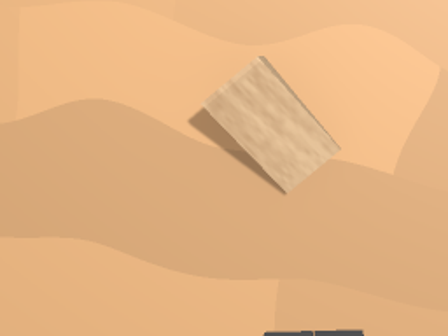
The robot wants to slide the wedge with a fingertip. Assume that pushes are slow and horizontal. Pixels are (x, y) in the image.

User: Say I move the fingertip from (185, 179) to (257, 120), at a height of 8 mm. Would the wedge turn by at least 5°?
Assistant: No.
